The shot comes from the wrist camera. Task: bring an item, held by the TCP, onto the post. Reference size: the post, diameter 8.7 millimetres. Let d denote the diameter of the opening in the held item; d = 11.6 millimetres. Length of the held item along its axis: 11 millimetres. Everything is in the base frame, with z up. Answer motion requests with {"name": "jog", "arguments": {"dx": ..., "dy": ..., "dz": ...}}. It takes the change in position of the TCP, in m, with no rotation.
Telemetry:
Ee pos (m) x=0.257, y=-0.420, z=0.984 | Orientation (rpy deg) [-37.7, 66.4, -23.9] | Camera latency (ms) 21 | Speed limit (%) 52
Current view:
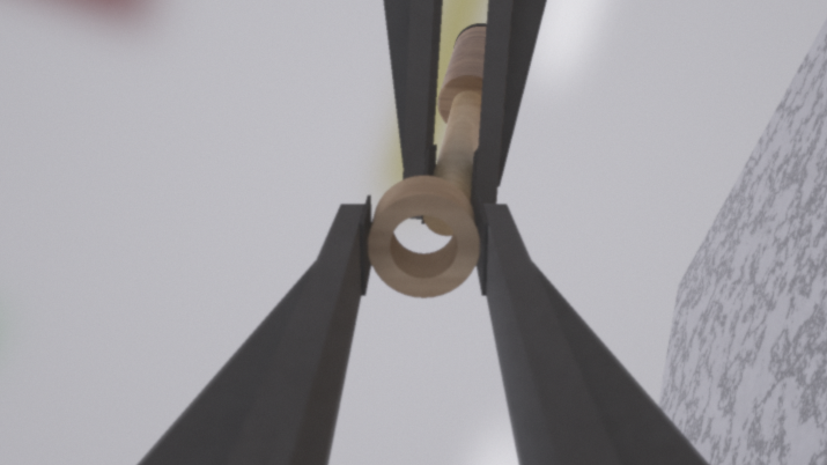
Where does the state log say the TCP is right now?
x=0.257, y=-0.420, z=0.984
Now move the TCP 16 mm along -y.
{"name": "jog", "arguments": {"dx": 0.000, "dy": -0.016, "dz": 0.000}}
